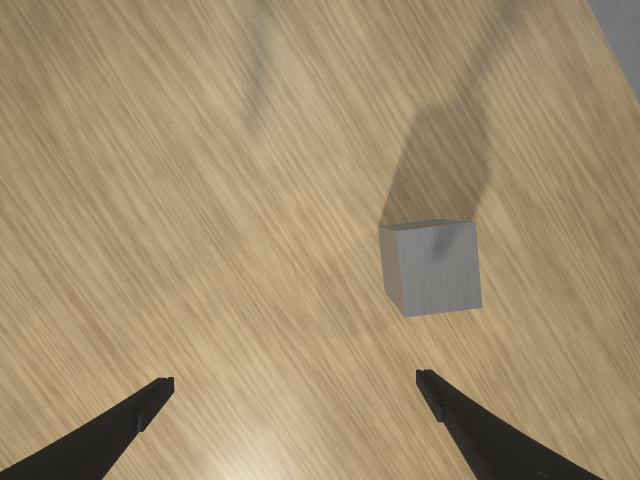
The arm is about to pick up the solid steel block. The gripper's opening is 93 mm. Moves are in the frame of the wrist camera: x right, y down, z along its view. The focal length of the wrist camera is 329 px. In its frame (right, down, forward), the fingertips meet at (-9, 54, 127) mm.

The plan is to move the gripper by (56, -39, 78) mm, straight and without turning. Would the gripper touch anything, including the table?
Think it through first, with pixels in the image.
Path of the gripper's tip: (295, 380) to (394, 263)
Height above the table: 77 mm to -4 mm
After 42 mm, a finger hits the solid steel block at (446, 311).
Answer: Yes

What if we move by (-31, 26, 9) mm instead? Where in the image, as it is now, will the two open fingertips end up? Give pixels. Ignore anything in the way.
(110, 438) and (335, 431)

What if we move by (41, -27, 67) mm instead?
(294, 288) and (452, 283)

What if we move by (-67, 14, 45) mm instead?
(85, 373) and (263, 367)

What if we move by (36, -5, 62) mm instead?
(284, 327) and (446, 322)

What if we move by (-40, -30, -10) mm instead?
(50, 311) and (311, 303)

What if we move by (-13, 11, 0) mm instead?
(141, 412) and (382, 405)
